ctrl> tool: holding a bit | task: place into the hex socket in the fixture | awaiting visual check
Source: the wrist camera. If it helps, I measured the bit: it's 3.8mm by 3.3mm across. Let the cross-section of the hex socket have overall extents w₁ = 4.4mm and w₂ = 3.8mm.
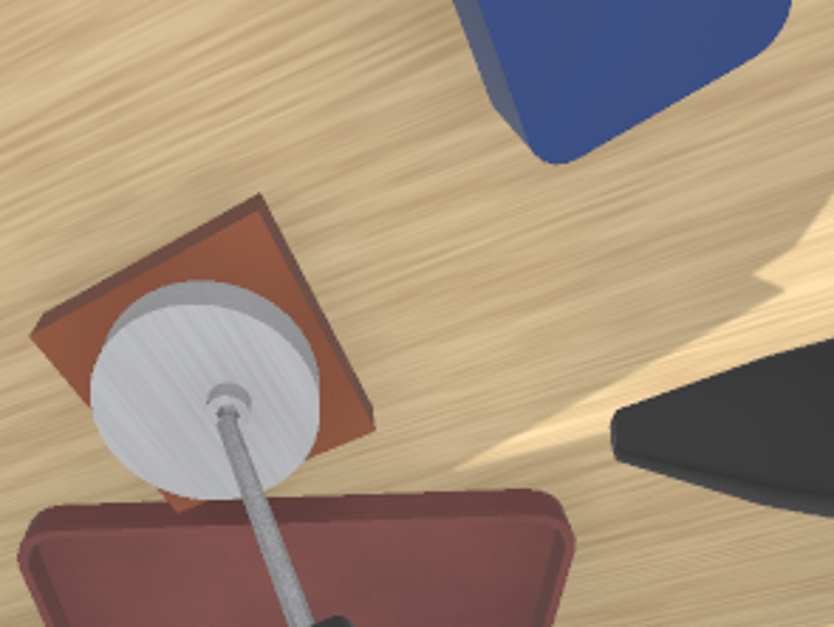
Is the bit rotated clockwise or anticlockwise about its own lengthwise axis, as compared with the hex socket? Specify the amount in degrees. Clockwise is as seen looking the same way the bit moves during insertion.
Can't tell exactly from this view: probably between 25° clockwise and 14° anticlockwise. A closer look or another angle would help.

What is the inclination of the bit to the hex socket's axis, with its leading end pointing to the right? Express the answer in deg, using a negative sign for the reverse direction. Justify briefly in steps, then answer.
Leading end at (226, 421)
30 mm back along its center line: (271, 544)
If it were straight, that would be at (210, 529)
The difference has a component of 63.8 px to the right
At about 6.33 px/mm, that's 63.8 / 6.33 = 10.1 mm
Its tail end leans asin(10.1 / 30) = 20° that way, so its leading end points to the left
=> -20

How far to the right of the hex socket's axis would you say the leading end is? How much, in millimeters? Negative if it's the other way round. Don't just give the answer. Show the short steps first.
Leading end at (226, 421), hex socket at (227, 415)
Gap along the axis ≈ 1.6 mm
Pushed straight in, it lands at (226, 417)
Its miss has a component of 0.4 px to the left
Scale that way ≈ 5.36 px/mm
Offset = 0.4 / 5.36 = 0.1 mm
=> -0.1

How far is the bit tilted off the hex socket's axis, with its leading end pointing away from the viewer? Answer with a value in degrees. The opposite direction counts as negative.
-6
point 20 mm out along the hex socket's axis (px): (217, 481)
